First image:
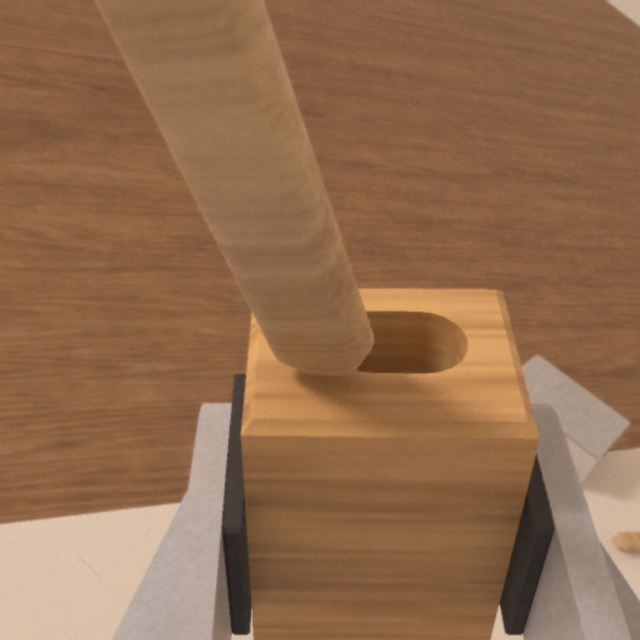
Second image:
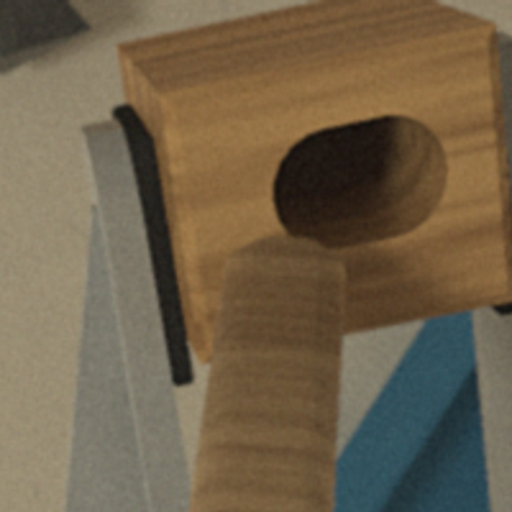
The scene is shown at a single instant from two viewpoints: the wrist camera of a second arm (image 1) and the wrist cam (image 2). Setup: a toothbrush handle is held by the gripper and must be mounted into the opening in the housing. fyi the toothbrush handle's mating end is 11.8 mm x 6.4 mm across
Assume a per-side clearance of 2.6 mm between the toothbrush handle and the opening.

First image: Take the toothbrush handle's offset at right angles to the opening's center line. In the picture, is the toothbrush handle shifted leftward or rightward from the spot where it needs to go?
It's shifted leftward.
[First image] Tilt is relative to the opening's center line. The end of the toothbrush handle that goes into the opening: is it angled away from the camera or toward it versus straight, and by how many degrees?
Away from the camera, 16.8°
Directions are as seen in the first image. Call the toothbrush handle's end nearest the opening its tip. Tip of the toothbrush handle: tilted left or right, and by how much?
Right by 12.9°
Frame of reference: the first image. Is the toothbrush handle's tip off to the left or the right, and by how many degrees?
The right, 12.9°
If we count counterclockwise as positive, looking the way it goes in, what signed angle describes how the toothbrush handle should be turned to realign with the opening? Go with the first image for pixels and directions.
11.6°
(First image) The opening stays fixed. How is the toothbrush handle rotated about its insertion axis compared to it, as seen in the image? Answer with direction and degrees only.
clockwise 11.6 degrees
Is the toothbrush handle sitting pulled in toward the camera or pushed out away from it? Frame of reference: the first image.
Pulled in toward the camera, 5.6 mm.
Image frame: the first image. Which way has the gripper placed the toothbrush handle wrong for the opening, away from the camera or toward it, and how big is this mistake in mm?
Toward the camera, 5.6 mm.
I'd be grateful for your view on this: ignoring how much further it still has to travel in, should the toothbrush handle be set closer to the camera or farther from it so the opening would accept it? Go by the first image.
farther
